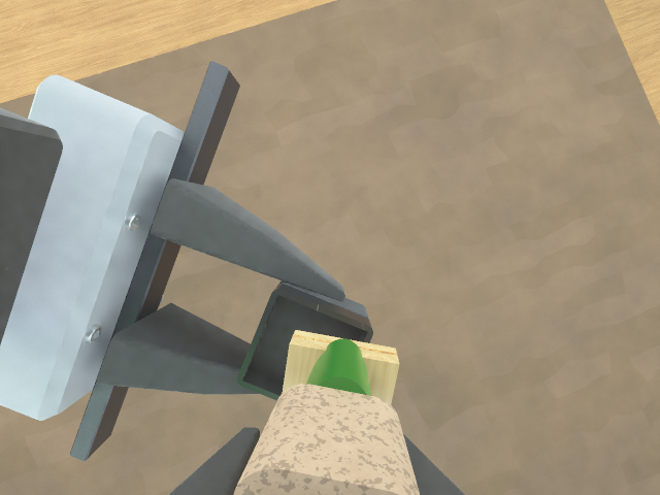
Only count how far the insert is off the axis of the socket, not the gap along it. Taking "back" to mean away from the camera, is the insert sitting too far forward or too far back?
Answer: too far back
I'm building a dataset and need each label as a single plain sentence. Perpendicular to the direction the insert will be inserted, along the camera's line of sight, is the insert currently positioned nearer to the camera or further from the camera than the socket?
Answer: It is positioned further from the camera.
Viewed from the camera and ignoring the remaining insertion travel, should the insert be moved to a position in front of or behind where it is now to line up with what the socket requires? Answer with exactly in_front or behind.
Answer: in_front
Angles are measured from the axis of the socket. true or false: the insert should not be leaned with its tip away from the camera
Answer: false
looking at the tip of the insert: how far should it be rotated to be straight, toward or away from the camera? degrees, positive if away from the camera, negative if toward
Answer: +4.1°
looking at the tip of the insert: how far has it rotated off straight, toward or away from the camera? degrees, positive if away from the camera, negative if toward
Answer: -4.1°
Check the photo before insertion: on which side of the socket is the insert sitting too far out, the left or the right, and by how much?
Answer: The right, 9.6 mm
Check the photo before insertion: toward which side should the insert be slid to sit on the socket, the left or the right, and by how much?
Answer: The left, 9.6 mm
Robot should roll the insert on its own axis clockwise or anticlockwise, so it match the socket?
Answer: clockwise
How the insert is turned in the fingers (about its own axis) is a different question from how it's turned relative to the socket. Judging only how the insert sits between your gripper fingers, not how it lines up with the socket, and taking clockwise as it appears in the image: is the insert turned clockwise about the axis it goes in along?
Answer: Yes
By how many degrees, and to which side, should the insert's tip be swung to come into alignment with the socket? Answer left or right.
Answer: 3.1 degrees, left
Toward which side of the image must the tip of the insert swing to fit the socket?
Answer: Left
